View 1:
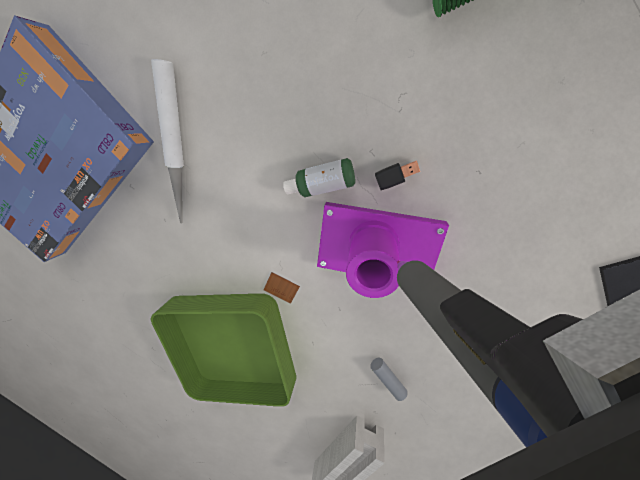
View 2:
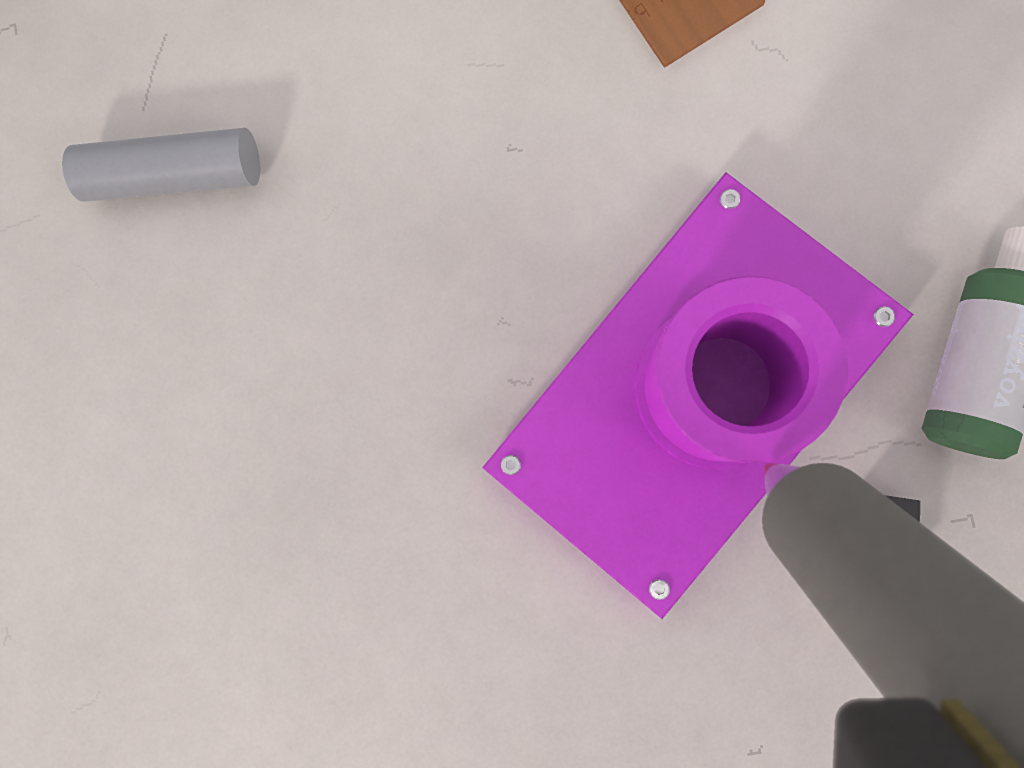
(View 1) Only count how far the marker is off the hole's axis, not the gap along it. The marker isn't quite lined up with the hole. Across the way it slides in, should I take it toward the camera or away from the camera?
away
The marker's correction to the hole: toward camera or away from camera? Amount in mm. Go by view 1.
Away from camera, 10 mm.
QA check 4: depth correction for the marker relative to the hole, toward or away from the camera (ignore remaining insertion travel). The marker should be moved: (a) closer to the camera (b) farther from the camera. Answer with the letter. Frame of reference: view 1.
b
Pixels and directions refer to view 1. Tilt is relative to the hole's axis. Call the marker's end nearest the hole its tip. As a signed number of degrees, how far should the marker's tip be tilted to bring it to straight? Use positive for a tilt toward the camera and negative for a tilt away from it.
+11°
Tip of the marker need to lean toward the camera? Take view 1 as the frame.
Yes
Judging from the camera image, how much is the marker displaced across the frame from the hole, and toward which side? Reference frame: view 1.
17 mm toward the right
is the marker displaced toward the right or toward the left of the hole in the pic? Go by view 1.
toward the right
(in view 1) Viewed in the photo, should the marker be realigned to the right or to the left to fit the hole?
Left
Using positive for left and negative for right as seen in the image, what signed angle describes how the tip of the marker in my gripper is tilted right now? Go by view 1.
12°
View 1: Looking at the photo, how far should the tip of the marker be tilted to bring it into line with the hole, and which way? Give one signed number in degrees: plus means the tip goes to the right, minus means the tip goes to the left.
12°
